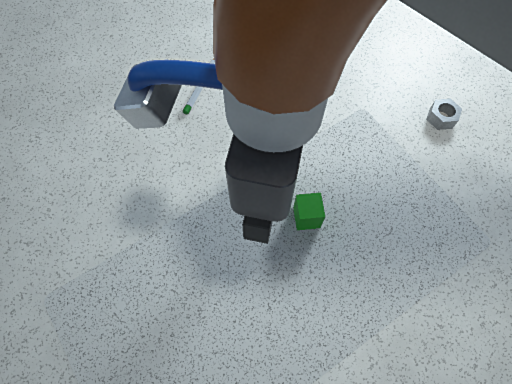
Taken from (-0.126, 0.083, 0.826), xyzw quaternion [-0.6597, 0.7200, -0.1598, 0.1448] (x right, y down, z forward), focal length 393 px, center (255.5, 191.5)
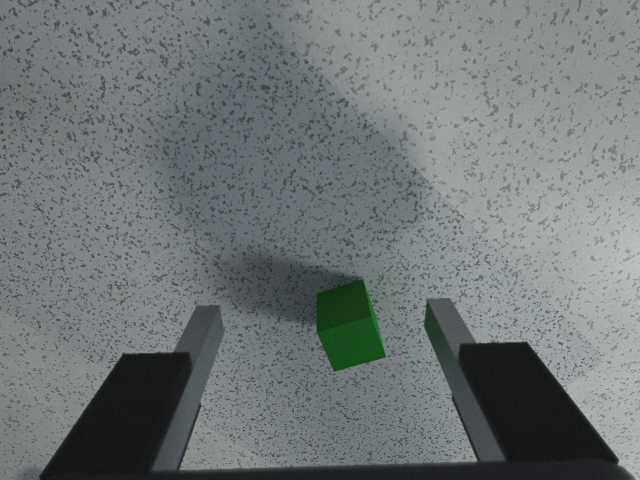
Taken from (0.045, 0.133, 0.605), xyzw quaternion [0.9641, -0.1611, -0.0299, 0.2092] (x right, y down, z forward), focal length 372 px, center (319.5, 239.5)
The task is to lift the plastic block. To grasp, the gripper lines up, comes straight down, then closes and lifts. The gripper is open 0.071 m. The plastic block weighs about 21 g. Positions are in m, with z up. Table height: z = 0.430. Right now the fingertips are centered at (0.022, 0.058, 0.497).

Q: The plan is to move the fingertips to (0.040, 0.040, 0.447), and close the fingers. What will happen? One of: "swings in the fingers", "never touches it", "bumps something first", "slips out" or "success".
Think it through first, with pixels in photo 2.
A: Open fingertips: (295, 275) and (442, 271)
Their height above the table: 0.017 m
Way in: clear.
Between the pads: nothing. They close 0.007 m to the side of it.
Answer: never touches it
